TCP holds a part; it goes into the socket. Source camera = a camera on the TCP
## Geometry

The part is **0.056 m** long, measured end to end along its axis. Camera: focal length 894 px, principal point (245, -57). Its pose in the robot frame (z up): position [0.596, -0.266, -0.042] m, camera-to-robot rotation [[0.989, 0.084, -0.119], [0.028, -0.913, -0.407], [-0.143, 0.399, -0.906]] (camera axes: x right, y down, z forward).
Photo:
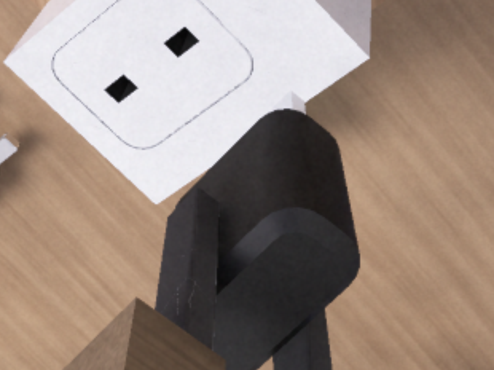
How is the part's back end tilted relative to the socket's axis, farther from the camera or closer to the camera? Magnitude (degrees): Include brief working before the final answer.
Tip at (254, 136)
50 mm back along its center line: (257, 285)
If it were straight, that would be at (216, 307)
The difference has a component of 30.8 px closer to the camera
At about 4.33 px/mm, that's 30.8 / 4.33 = 7.1 mm
Its back end leans asin(7.1 / 50) = 8° that way, so its tip points farther from the camera
So: closer, 8°
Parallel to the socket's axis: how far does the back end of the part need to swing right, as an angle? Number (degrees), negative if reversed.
-6
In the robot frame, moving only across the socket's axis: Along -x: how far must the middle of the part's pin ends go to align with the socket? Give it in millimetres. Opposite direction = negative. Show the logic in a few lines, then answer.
Move right ≈ -28.8 mm, along [0.96, -0.26, 0.00]
Move farther from the camera ≈ 6.0 mm, along [-0.26, -0.96, 0.00]
x: -28.8 × 0.96 + 6.0 × -0.26 = -29.2 mm
So: 29.2
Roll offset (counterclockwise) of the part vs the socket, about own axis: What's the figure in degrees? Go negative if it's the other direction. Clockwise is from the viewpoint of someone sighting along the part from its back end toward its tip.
6
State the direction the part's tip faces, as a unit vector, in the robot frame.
[-0.14, -0.11, -0.98]
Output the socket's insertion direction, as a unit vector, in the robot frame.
[0.00, 0.00, -1.00]
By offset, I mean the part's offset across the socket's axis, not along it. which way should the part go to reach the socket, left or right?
left
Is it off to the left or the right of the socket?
right
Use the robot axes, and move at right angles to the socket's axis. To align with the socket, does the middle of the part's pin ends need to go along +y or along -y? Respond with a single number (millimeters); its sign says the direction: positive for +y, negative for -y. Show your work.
Move right ≈ -28.8 mm, along [0.96, -0.26, 0.00]
Move farther from the camera ≈ 6.0 mm, along [-0.26, -0.96, 0.00]
y: -28.8 × -0.26 + 6.0 × -0.96 = 1.7 mm
So: 1.7
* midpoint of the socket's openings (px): (150, 66)
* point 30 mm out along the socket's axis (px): (118, 137)
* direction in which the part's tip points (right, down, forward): [0.00, -0.30, 0.95]
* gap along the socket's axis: 21.9 mm
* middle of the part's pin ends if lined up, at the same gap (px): (127, 116)
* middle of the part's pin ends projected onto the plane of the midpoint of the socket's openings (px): (266, 84)
